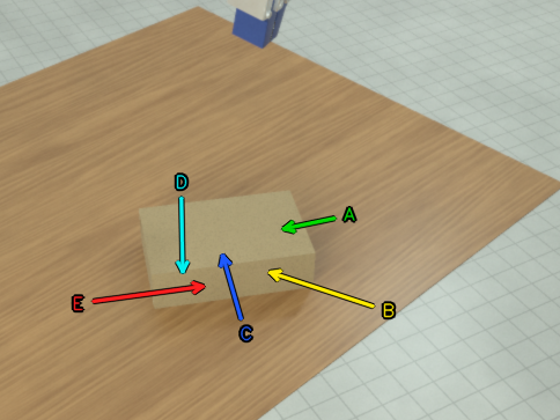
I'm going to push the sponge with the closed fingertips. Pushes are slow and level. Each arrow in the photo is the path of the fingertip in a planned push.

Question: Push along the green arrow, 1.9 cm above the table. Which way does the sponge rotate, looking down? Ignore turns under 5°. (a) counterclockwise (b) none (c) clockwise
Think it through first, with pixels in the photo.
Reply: The push goes from [334, 218] to [284, 228].
In the photo, it goes mostly left.
The center of mass is at [224, 247]. Projected to the push's height, it's at [224, 241].
The push's line passes through the center of mass.
Pushing left, through the center of mass, slides it with almost no turn.
Answer: b
